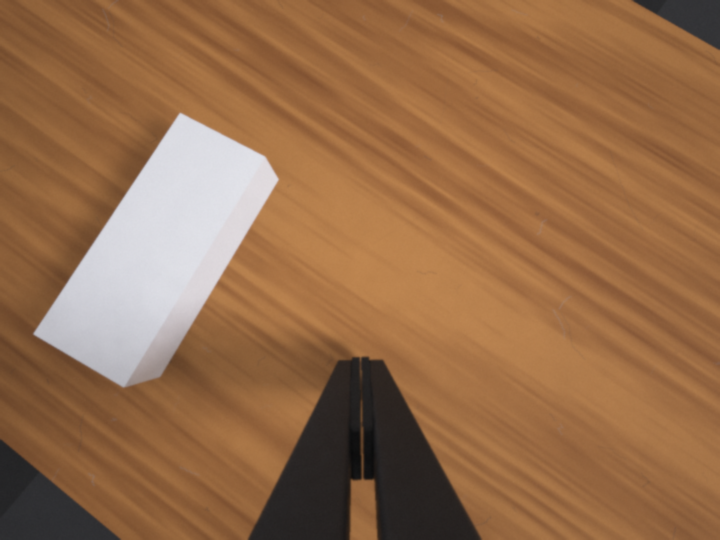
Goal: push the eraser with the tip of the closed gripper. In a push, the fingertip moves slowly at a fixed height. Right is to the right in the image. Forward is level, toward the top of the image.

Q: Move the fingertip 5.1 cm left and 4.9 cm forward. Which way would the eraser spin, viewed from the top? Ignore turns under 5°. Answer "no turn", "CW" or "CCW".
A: CCW
